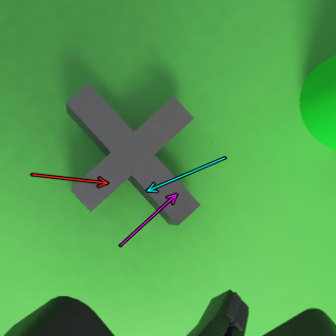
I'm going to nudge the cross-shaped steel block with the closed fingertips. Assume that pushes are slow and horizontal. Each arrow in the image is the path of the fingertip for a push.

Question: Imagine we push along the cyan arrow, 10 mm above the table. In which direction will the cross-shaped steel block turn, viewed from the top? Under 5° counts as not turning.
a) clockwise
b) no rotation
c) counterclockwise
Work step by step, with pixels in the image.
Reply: The push goes from (225, 157) to (147, 190).
In the image, it goes mostly left.
The center of mass is at (130, 156).
The push's line passes below the center of mass.
Pushing left, below the center of mass, turns it clockwise.
Answer: a
